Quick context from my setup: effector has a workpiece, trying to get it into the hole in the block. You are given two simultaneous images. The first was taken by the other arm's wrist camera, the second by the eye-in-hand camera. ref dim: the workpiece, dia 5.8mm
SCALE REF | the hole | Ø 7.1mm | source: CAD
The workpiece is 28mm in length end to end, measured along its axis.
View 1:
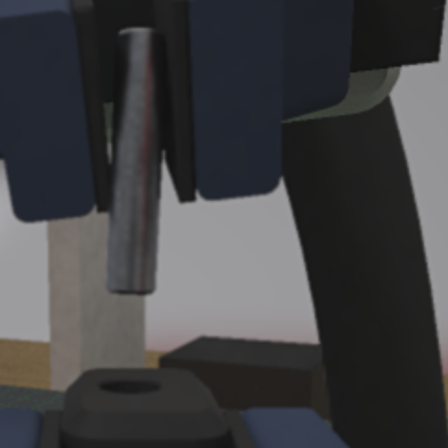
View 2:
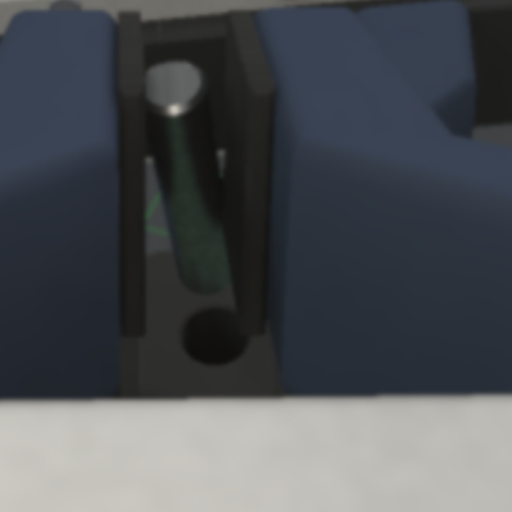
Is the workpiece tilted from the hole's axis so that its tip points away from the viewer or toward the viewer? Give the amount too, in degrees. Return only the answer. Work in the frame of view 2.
Away, 5°

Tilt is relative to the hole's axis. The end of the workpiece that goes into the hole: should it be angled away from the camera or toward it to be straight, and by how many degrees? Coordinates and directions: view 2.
Toward the camera, 5°

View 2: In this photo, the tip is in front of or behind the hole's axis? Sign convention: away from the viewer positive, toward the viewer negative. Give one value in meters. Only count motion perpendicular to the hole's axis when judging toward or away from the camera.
0.000

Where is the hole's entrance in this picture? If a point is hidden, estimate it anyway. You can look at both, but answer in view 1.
(129, 385)

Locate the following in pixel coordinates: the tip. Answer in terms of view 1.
(130, 293)

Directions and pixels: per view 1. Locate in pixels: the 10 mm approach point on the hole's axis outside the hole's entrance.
(130, 300)

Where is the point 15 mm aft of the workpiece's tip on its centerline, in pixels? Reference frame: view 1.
(136, 158)

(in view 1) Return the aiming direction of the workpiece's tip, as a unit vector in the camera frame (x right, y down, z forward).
[-0.04, 0.98, 0.17]

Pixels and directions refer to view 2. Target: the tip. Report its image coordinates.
(207, 272)

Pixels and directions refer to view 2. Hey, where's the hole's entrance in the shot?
(214, 334)

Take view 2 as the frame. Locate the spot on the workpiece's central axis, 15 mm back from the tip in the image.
(189, 180)

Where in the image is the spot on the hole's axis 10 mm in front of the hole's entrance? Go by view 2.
(207, 275)

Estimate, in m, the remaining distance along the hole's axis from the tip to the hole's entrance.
0.011 m

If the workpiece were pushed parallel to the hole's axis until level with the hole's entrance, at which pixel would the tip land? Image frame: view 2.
(215, 335)

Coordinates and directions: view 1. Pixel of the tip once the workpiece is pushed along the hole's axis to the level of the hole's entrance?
(129, 384)
